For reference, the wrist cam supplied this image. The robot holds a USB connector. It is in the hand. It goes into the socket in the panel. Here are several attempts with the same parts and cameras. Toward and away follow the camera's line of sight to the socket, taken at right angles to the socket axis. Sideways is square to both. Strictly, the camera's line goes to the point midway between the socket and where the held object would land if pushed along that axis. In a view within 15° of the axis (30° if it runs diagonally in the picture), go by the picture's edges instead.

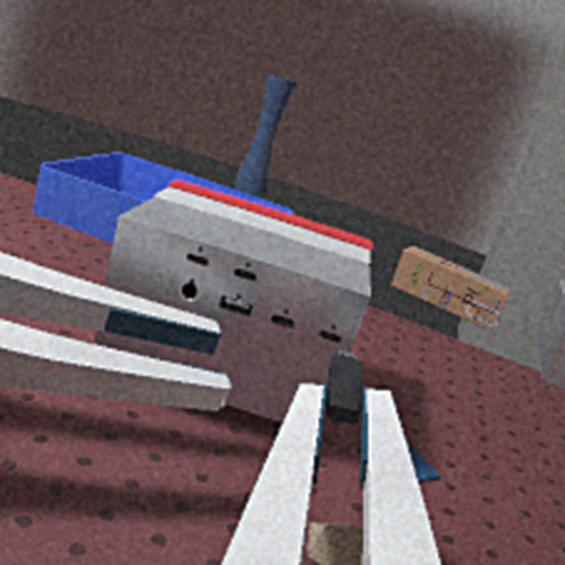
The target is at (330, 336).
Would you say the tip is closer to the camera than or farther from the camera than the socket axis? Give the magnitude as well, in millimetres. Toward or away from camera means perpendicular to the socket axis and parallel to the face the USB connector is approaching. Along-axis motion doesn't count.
farther, 2 mm
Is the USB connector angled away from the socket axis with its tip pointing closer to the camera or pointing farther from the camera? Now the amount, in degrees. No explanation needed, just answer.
0 degrees
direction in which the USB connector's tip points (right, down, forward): [0.11, -0.35, 0.93]

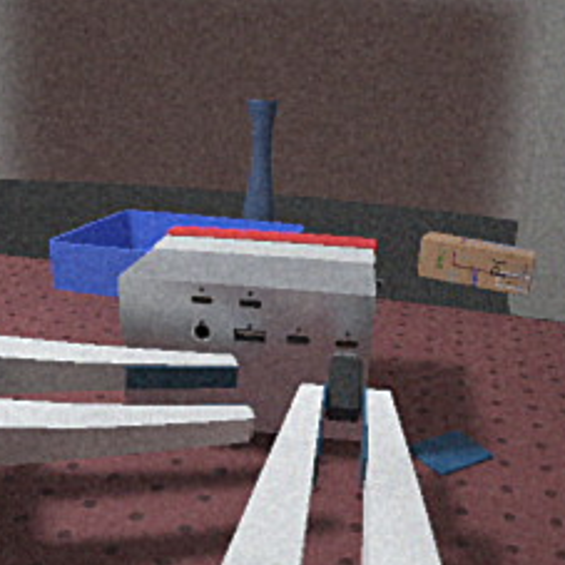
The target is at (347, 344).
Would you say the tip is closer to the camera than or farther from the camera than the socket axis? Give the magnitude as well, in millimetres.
0 mm
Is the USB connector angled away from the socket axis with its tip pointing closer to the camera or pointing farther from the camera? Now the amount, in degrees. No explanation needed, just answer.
0 degrees
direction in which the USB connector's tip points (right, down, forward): [0.11, -0.35, 0.93]

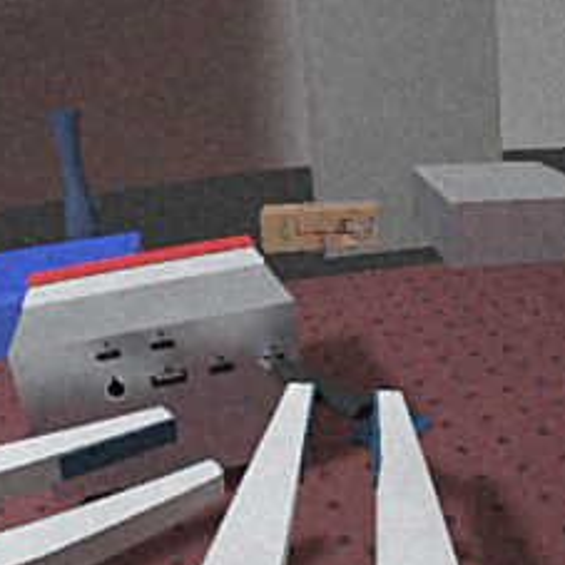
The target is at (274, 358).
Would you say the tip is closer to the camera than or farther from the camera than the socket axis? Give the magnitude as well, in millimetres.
closer, 2 mm
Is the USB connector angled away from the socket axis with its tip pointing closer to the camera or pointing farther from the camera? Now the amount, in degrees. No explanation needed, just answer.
closer, 15 degrees
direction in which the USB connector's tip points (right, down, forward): [-0.69, -0.31, 0.66]

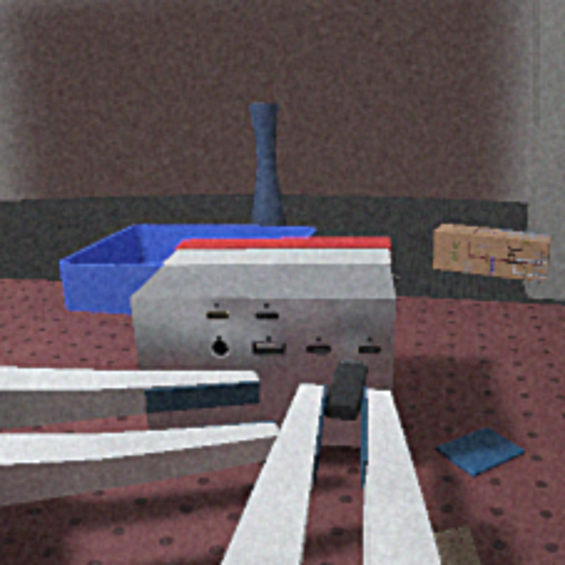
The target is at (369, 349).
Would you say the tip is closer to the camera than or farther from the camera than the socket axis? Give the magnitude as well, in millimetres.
farther, 3 mm
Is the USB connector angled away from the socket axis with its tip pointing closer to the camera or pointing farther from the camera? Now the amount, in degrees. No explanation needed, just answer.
farther, 5 degrees
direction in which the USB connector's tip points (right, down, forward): [0.19, -0.27, 0.95]

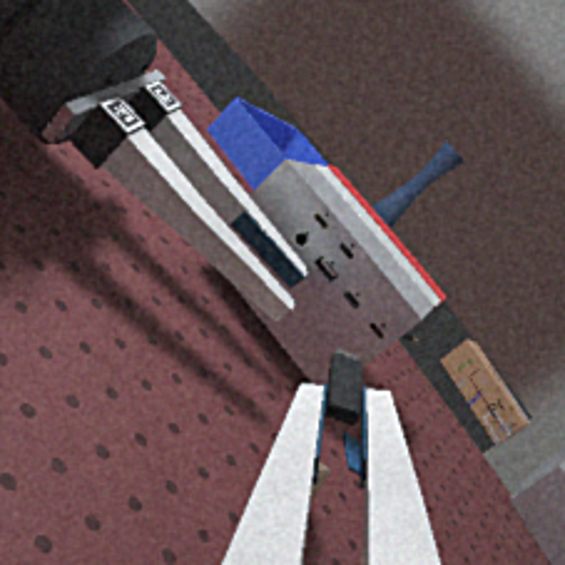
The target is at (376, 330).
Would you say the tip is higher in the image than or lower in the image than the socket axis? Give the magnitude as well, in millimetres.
higher, 3 mm
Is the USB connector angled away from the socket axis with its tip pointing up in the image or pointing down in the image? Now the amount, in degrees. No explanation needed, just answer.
up, 11 degrees
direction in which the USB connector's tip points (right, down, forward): [0.11, -0.35, 0.93]

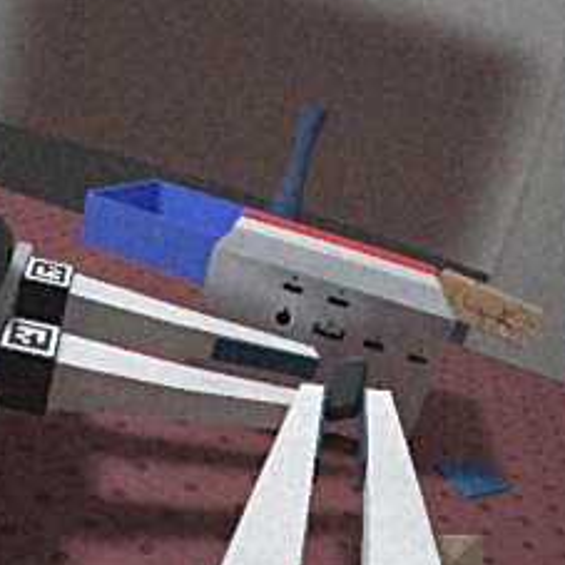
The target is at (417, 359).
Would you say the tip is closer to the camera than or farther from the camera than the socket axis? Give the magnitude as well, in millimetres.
closer, 12 mm
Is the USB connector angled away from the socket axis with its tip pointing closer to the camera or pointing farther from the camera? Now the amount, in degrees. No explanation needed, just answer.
farther, 2 degrees
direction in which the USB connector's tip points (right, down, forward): [0.19, -0.29, 0.94]

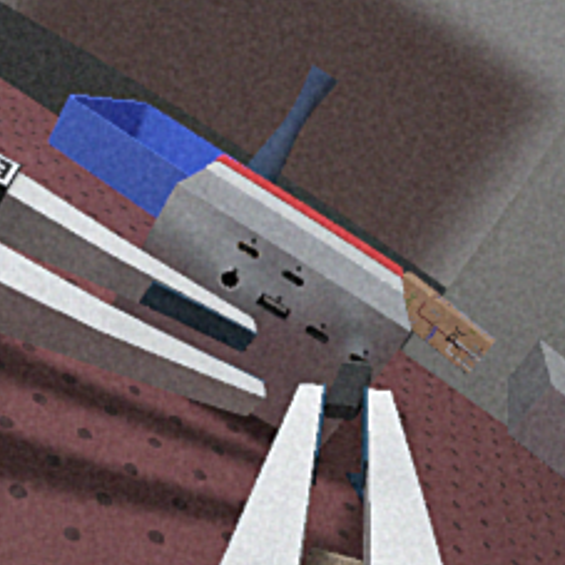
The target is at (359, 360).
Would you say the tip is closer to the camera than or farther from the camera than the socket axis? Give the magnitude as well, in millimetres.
0 mm
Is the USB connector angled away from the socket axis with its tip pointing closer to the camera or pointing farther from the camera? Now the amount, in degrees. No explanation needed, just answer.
farther, 6 degrees
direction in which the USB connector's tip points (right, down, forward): [0.24, -0.25, 0.94]

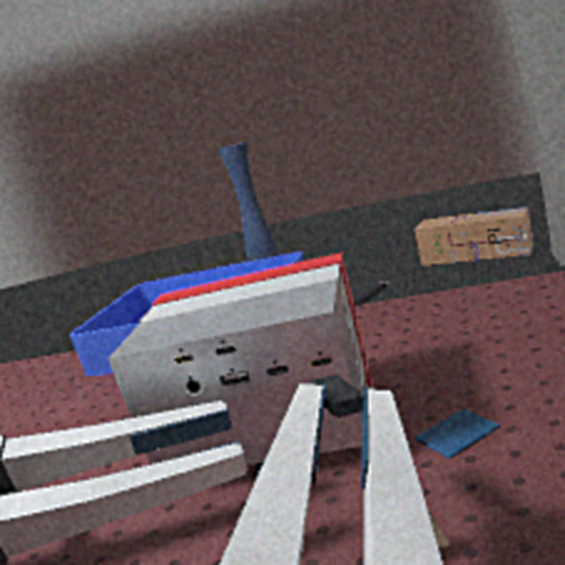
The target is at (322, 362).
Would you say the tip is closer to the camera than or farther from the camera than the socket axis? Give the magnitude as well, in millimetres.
closer, 3 mm
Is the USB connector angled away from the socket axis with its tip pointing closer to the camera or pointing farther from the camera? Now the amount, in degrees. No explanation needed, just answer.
farther, 17 degrees
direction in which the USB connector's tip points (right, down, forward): [-0.13, -0.08, 0.99]
